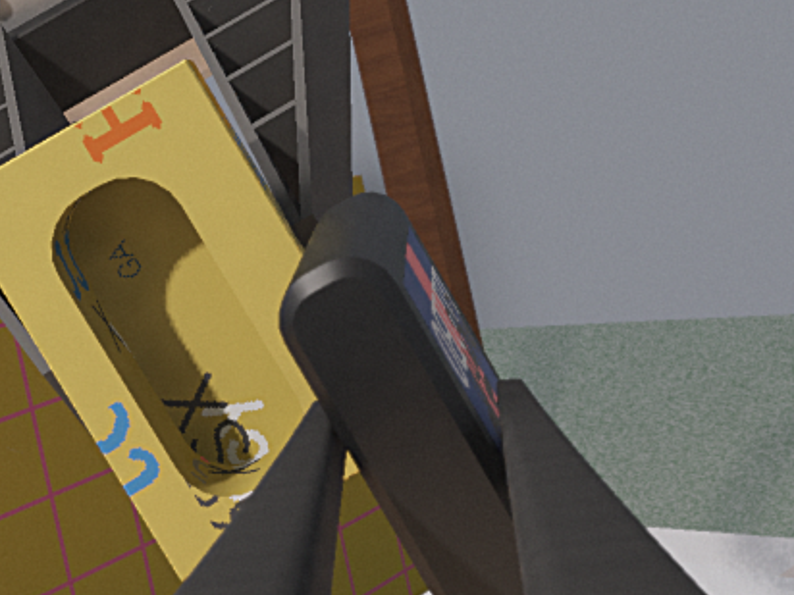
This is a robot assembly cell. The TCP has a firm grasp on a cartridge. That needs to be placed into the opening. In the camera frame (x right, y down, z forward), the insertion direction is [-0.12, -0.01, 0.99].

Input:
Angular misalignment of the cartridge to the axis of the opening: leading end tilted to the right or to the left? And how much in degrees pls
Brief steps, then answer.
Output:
Leading end at [420, 333]
30 mm back along its center line: [417, 419]
If it were straight, that would be at [456, 394]
The difference has a component of 38.5 px to the left
At about 10.59 px/mm, that's 38.5 / 10.59 = 3.6 mm
Its back end leans asin(3.6 / 30) = 7° that way, so its leading end points to the right
So: Right, 7 degrees
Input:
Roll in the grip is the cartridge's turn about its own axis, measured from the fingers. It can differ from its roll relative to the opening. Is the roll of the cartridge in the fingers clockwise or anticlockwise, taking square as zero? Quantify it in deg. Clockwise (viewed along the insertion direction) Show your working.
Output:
Across its leading end, its midline runs from [389, 351] to [451, 316]
Square in the fingers, that would run from [384, 337] to [456, 329]
So it's rolled about 23° anticlockwise
So: Anticlockwise, 23 degrees
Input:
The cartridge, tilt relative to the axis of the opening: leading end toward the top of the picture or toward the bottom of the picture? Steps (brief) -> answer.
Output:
Leading end at [420, 333]
30 mm back along its center line: [417, 419]
If it were straight, that would be at [456, 394]
The difference has a component of 24.6 px toward the bottom of the picture
At about 10.65 px/mm, that's 24.6 / 10.65 = 2.3 mm
Its back end leans asin(2.3 / 30) = 4° that way, so its leading end points toward the top of the picture
So: Up
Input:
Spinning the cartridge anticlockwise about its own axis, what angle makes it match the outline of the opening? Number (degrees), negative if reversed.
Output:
1
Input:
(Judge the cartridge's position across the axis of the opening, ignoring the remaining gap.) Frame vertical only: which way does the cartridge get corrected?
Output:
Toward the bottom
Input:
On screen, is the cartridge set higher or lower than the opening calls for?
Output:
higher
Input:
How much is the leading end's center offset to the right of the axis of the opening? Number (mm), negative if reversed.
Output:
28.3
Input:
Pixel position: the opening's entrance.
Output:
[179, 337]
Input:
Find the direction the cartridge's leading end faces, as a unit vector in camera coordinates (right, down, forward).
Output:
[0.01, -0.08, 1.00]
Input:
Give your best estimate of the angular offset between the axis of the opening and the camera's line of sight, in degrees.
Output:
11 degrees
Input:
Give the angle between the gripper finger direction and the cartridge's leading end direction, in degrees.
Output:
6 degrees
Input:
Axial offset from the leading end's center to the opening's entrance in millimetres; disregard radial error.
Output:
Can't tell exactly from nearly end-on: about 7 to 25 mm. A look from the side would settle it.
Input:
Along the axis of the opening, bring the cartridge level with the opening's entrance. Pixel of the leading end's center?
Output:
[410, 317]
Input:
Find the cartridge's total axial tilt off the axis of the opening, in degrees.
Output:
8 degrees
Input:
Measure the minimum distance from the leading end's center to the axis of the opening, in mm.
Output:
28.4 mm
